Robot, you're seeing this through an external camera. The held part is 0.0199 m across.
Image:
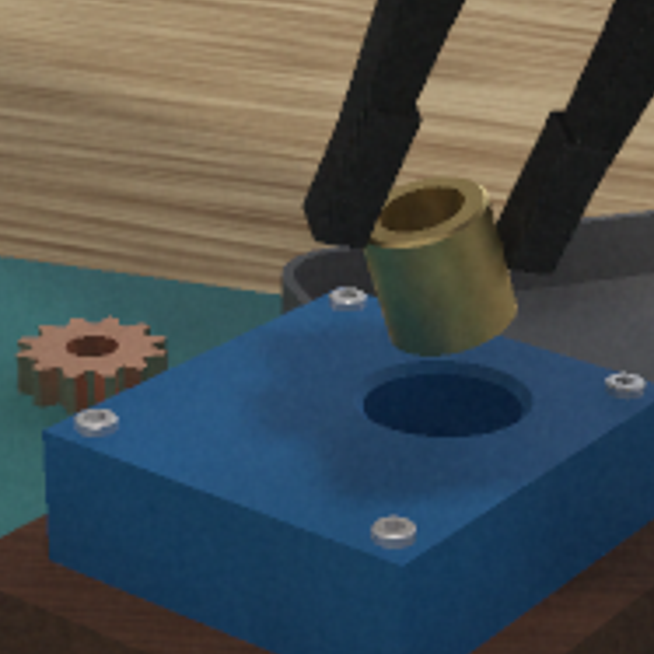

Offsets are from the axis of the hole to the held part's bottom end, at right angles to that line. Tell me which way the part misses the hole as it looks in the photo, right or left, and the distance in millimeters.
Right, 1.1 millimeters
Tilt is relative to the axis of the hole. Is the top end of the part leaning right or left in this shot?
Left.
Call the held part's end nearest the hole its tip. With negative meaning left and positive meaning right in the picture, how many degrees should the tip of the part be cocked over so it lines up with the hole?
-15°
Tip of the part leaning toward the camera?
No
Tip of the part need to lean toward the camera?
Yes
